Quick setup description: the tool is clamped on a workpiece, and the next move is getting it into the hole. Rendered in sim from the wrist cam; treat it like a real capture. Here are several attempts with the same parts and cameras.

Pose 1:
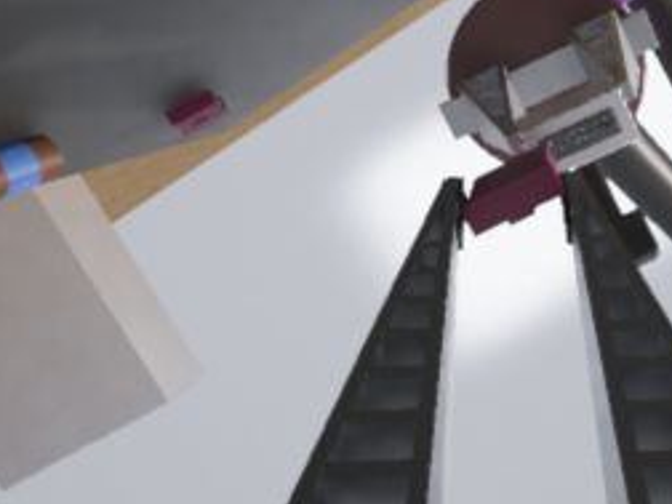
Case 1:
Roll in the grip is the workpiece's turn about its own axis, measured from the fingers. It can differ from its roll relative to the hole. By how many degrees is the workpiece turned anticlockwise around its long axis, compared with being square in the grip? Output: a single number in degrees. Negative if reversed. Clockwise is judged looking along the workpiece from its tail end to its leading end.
+24.4
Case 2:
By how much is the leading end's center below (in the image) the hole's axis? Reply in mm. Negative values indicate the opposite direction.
+7.8
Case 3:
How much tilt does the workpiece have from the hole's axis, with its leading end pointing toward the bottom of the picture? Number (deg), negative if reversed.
+0.7
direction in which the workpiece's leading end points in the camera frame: [0.06, -0.20, 0.98]

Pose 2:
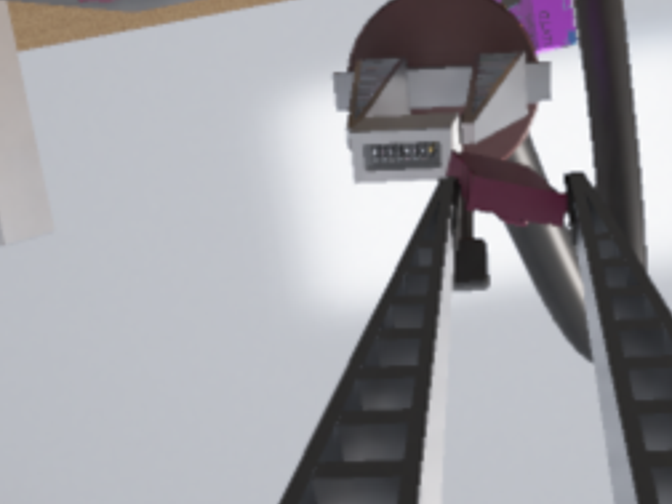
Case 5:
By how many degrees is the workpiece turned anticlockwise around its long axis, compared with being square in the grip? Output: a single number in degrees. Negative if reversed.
-17.4
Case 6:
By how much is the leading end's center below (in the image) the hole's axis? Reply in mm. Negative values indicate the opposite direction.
+0.8
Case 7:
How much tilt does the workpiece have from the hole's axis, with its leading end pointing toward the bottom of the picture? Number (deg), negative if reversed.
-0.8
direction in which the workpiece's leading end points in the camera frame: [-0.23, -0.23, 0.95]

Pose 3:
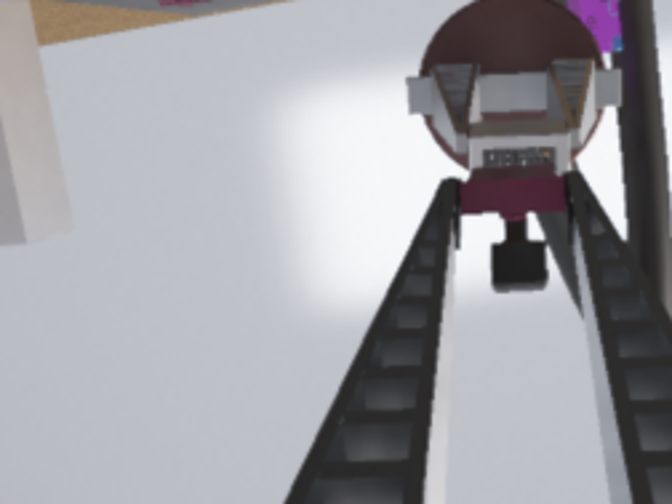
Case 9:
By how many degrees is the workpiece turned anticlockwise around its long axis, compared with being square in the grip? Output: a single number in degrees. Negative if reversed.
0.0
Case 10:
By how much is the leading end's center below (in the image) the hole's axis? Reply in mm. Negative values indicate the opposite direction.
+0.4
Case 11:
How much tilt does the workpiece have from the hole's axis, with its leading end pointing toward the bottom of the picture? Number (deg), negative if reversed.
+6.6
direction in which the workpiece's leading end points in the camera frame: [0.03, -0.11, 0.99]

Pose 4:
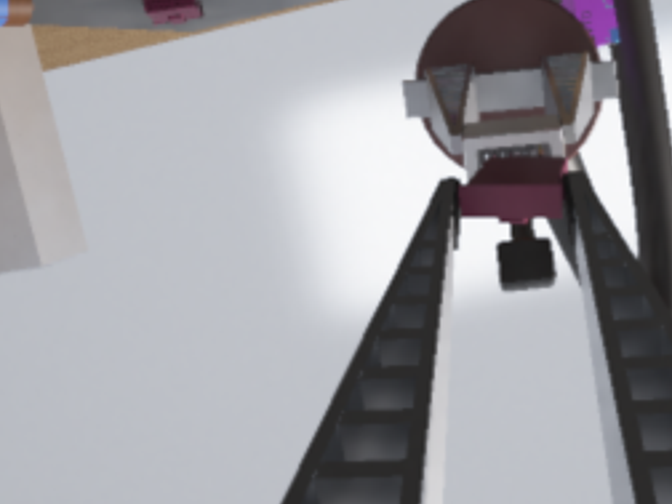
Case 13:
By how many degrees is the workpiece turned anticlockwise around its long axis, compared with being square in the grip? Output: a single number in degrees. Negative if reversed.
0.0
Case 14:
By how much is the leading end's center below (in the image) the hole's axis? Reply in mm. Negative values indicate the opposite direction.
-1.5
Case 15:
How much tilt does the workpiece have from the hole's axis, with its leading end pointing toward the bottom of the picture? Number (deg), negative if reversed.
-0.6
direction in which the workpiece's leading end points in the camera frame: [0.17, -0.23, 0.96]
